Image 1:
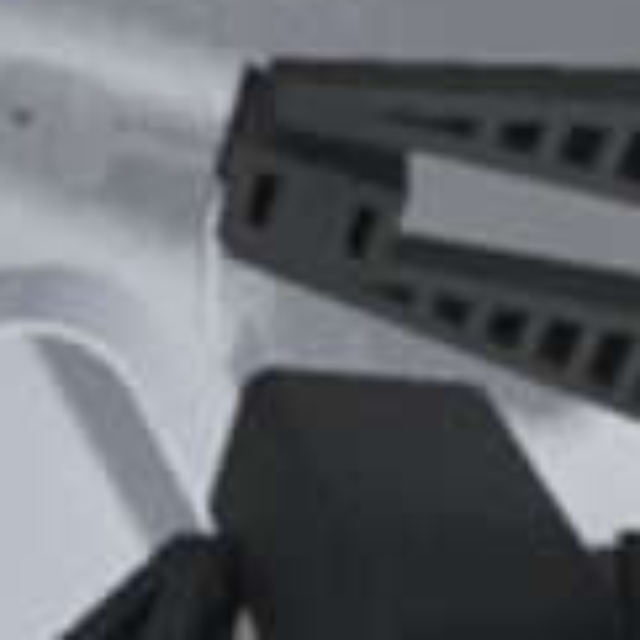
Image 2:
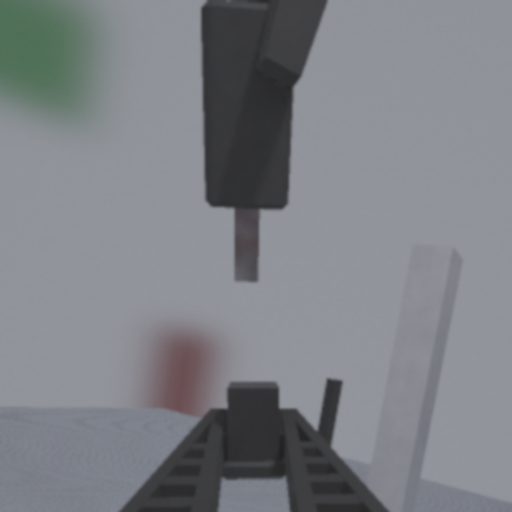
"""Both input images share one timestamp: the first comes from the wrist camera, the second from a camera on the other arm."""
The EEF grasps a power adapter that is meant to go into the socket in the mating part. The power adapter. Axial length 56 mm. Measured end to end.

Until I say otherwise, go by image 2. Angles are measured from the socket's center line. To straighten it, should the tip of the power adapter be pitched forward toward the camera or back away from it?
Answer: The tip should be pitched forward toward the camera.
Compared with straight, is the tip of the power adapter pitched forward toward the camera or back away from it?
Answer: The tip is pitched back away from the camera.
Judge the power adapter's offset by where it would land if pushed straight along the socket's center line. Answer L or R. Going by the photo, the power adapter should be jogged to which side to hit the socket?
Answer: R
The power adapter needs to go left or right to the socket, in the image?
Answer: Right
